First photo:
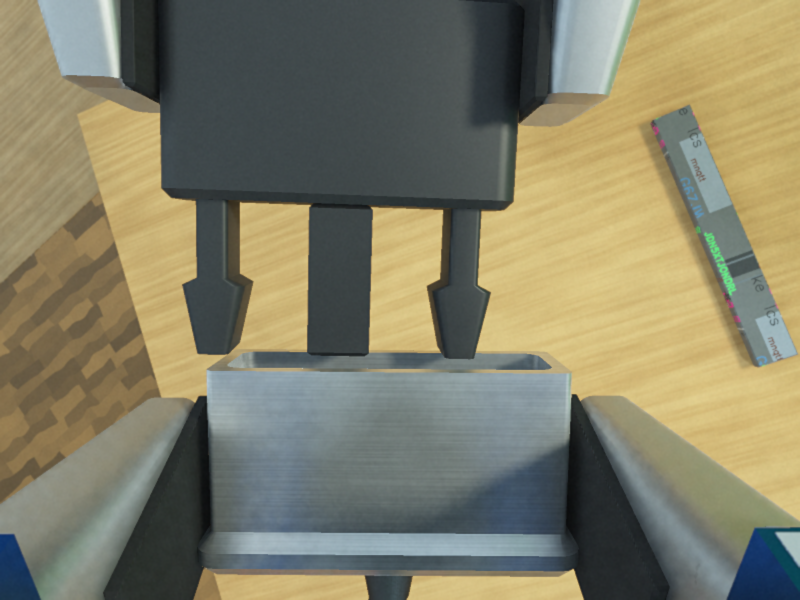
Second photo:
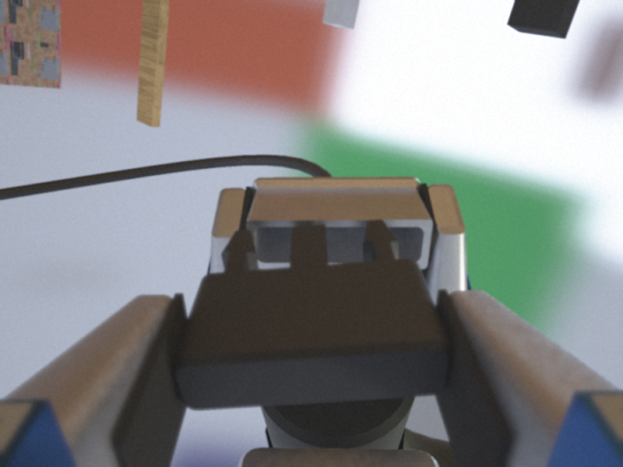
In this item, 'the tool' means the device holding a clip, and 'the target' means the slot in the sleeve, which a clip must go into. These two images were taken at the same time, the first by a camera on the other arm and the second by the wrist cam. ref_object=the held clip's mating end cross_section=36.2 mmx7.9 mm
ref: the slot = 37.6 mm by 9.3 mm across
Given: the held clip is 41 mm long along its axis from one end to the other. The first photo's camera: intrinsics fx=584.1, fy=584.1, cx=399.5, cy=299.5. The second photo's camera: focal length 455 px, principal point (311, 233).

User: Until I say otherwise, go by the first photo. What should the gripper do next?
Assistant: Turn the clip 4° clockwise, as seen from its back end. Move the clip 0.0062 m right and 0.0021 m towards the camera. Then slide it straight in.
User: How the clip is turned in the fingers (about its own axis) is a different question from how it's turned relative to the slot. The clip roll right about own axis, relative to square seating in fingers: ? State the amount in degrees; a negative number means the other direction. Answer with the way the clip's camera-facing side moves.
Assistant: +4
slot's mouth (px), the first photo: (390, 360)
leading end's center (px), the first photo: (339, 349)
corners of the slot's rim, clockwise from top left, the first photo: (223, 367), (244, 351), (536, 353), (555, 370)
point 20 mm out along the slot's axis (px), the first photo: (391, 192)
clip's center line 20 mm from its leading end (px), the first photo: (342, 185)
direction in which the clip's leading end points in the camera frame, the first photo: [-0.03, 0.99, 0.12]
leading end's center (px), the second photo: (310, 240)
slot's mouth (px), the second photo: (338, 245)
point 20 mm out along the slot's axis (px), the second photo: (342, 298)
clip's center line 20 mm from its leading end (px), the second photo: (310, 294)
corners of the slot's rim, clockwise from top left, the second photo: (253, 226), (424, 226), (420, 262), (256, 262)
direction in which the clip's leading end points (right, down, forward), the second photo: [-0.01, -0.48, 0.88]
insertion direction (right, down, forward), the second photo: [0.02, -0.47, 0.88]
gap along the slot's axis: 0.0009 m
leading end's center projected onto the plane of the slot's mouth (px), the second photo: (310, 238)
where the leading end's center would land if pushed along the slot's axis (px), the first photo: (339, 356)
